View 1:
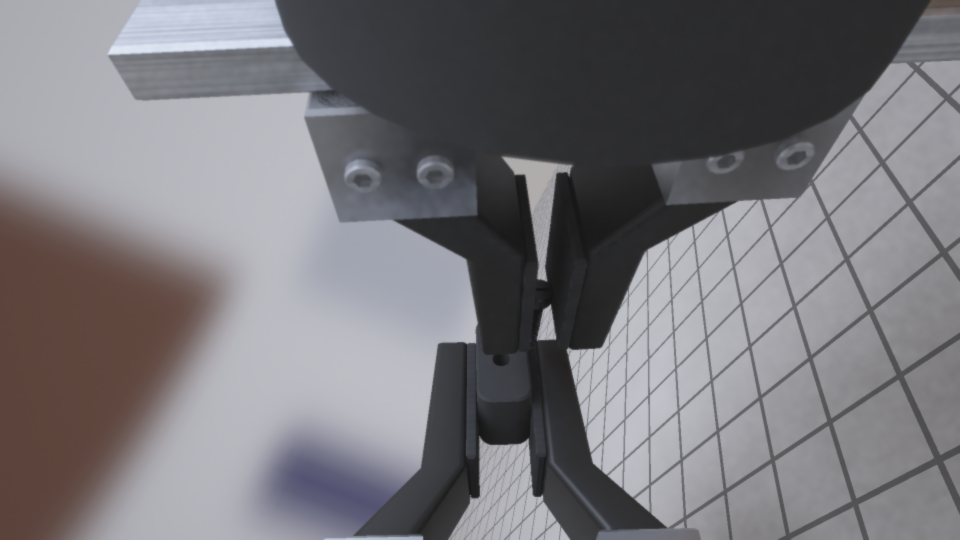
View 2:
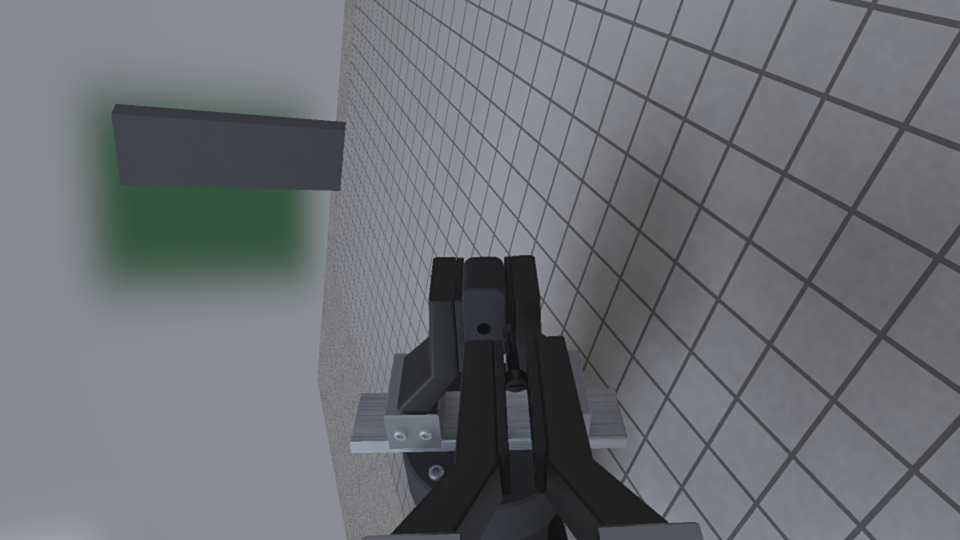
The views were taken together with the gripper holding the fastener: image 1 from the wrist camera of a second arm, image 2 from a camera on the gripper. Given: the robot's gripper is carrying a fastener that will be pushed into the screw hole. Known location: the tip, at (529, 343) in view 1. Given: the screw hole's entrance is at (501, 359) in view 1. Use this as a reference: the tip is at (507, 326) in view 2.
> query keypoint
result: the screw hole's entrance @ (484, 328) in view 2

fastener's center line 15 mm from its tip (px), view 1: (537, 301)
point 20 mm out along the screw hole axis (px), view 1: (500, 291)
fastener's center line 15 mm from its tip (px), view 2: (514, 372)
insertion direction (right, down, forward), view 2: [0.00, -0.52, 0.85]
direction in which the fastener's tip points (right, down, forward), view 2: [-0.08, -0.65, 0.76]
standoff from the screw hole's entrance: 2 mm
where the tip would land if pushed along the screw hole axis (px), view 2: (507, 321)
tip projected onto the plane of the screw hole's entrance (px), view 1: (529, 350)
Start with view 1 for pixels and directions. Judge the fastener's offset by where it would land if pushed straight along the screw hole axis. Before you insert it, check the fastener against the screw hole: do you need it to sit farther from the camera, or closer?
Closer
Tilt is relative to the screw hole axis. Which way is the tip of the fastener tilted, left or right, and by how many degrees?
Left, 4 degrees
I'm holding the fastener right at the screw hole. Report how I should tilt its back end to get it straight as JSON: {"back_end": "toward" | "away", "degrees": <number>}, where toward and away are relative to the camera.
{"back_end": "away", "degrees": 9}
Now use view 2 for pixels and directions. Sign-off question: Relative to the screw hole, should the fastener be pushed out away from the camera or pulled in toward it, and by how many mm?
Out away from the camera, 2 mm
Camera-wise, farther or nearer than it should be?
Nearer
